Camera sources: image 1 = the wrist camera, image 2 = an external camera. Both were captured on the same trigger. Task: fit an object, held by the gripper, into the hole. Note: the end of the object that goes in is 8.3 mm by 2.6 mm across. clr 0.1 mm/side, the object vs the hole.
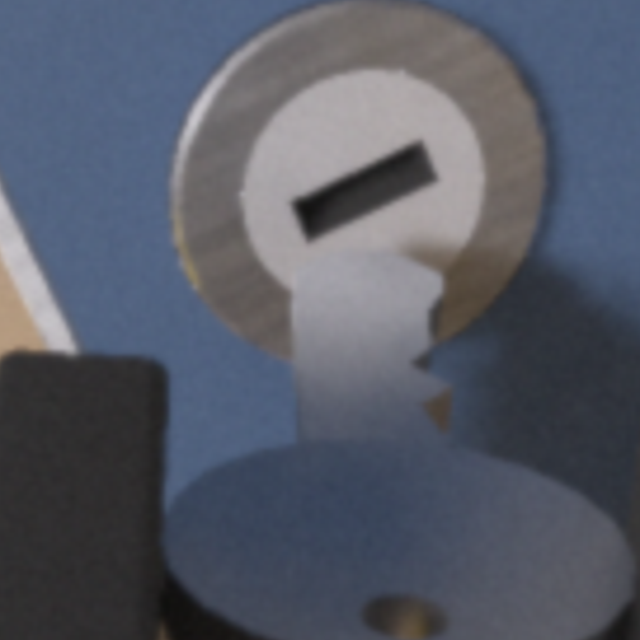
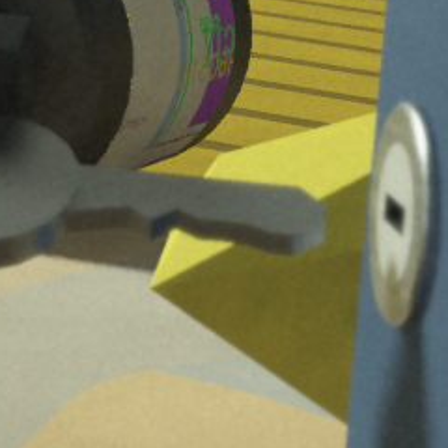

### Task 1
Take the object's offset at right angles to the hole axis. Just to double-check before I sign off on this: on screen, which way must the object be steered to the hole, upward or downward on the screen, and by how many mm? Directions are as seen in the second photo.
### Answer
Upward, 1 mm

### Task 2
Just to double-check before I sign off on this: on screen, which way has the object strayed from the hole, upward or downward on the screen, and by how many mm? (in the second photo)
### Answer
Downward, 1 mm

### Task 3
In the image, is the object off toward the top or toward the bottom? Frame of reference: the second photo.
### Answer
Bottom

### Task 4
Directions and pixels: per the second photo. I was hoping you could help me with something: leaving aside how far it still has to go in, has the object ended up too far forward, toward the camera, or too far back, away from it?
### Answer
back

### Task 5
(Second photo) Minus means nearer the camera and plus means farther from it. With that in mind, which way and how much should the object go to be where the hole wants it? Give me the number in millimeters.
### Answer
-3 mm

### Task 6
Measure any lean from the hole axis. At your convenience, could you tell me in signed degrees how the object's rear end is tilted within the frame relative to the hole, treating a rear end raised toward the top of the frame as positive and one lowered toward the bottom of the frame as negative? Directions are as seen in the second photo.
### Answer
+3°

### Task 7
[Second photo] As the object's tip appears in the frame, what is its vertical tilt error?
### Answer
Tip tilted down

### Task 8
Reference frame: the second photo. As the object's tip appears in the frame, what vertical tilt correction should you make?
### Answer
Tip tilted up

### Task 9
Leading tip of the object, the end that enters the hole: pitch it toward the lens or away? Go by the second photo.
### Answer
Away
